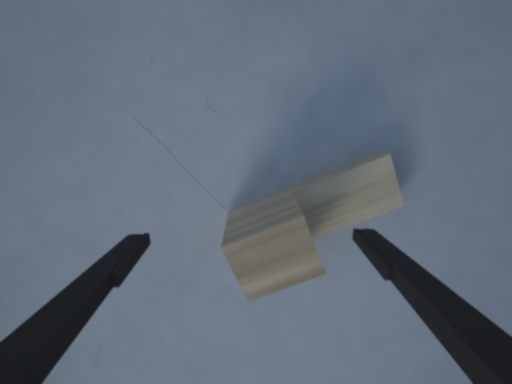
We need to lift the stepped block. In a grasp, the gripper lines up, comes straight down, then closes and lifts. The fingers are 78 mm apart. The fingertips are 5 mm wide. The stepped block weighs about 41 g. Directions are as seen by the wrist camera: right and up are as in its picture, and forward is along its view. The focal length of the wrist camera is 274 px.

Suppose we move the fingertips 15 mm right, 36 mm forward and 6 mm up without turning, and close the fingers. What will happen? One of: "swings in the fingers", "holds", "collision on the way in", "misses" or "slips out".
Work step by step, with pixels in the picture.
Open fingertips: [206, 214] and [356, 211]
Their height above the table: 16 mm
Way in: clear.
The fingers overlap it by 28 mm from their tips.
They meet a corner or a slope.
That's too steep for friction to hold.
Answer: slips out
